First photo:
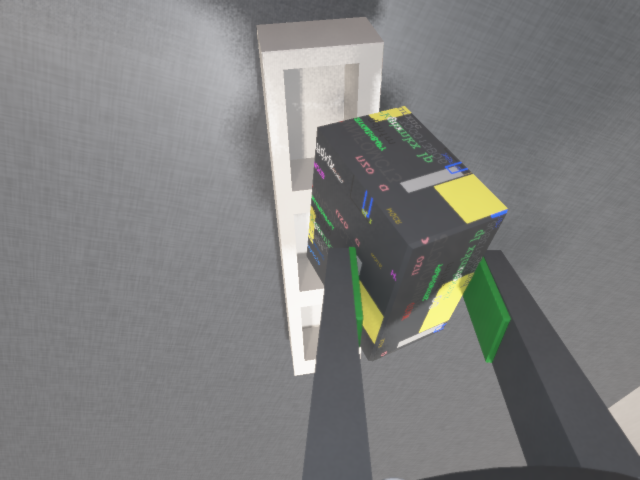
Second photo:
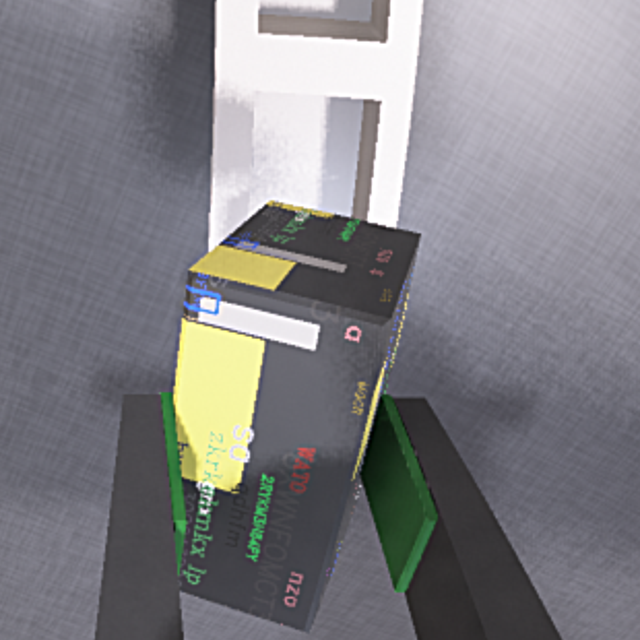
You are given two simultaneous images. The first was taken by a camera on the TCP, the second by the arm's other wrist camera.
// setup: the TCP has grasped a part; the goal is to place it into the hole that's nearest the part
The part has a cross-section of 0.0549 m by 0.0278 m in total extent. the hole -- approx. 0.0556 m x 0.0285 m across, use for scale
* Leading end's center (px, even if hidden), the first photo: [348, 187]
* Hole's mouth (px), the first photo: [322, 133]
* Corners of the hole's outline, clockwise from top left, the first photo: [283, 69], [359, 63], [354, 184], [292, 191]
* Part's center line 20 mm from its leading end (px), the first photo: [381, 230]
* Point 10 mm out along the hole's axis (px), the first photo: [326, 146]
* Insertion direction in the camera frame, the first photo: [-0.17, -0.67, 0.72]
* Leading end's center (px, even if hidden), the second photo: [320, 353]
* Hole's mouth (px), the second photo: [309, 208]
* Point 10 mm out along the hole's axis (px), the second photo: [312, 226]
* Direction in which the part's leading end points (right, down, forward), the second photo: [0.42, -0.40, 0.81]
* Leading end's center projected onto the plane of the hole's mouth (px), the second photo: [305, 241]
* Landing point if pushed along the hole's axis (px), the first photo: [322, 113]
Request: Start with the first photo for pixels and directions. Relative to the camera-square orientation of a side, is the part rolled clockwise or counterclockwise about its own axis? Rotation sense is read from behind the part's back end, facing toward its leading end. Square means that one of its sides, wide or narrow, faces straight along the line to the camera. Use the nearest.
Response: Clockwise
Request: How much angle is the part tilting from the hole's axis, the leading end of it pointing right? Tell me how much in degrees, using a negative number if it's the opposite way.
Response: -13.7
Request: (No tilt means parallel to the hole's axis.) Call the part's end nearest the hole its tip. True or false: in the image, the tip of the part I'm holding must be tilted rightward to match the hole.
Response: True
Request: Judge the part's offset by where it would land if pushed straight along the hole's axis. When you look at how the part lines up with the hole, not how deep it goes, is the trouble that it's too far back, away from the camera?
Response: No
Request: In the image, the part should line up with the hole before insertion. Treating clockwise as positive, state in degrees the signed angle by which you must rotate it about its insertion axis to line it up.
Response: -3.0°
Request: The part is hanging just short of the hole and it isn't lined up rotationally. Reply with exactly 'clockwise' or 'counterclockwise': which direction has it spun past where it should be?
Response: clockwise
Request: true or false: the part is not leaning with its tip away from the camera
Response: true
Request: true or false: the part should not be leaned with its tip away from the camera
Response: false
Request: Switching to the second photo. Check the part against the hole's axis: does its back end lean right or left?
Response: Left
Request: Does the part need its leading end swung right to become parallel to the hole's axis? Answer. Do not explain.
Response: No
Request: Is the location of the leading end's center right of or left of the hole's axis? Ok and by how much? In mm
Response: 2.2 mm left
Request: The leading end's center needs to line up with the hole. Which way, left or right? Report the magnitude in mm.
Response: 2.2 mm right
